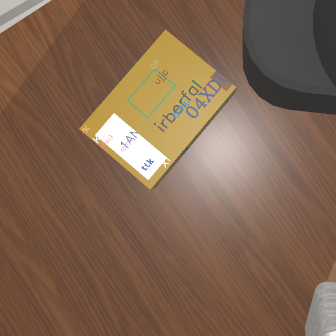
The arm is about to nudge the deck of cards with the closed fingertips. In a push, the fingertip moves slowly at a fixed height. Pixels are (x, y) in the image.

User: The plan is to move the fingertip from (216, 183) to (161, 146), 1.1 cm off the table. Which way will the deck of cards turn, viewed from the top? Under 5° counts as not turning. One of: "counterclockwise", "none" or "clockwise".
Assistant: clockwise
